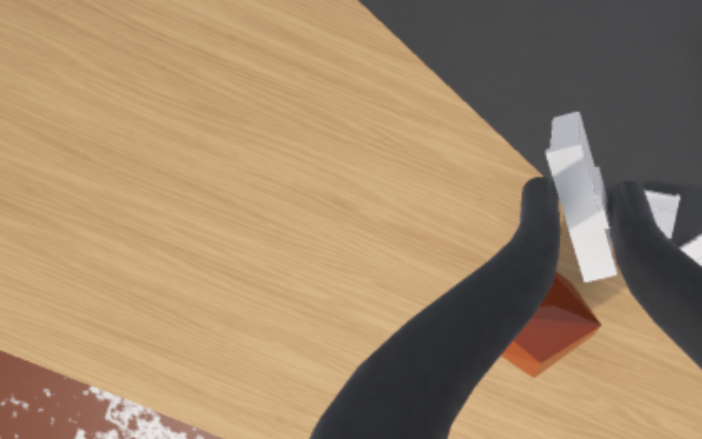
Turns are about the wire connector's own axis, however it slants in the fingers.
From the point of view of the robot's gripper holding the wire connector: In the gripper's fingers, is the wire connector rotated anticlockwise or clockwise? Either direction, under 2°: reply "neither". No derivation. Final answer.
Anticlockwise

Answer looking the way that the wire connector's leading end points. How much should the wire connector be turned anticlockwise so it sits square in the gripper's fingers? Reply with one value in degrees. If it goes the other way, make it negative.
-19
